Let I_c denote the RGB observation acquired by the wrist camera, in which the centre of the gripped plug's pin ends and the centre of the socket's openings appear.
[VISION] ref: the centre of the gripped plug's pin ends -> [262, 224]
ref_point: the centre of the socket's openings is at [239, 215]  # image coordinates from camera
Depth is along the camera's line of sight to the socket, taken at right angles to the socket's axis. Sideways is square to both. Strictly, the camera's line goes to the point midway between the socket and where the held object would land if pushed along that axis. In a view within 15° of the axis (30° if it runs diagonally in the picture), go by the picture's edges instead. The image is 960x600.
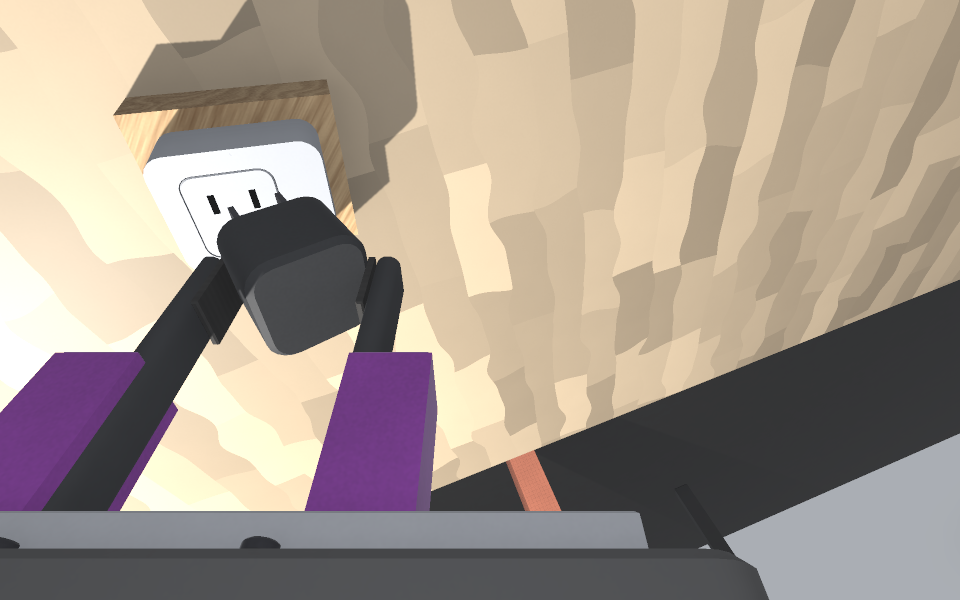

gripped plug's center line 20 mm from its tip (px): [287, 258]
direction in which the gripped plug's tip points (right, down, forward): [-0.60, -0.54, 0.59]
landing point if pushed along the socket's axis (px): [264, 180]
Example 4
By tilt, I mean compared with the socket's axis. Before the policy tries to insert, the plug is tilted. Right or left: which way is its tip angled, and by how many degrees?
Left, 18.4 degrees
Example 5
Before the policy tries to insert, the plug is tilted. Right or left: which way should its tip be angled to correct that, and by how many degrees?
Right, 18.4 degrees
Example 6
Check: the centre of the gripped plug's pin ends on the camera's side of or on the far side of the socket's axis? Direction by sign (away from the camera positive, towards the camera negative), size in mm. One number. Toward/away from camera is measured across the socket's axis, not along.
-14.4
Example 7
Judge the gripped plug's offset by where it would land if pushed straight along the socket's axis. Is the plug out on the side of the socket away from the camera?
No
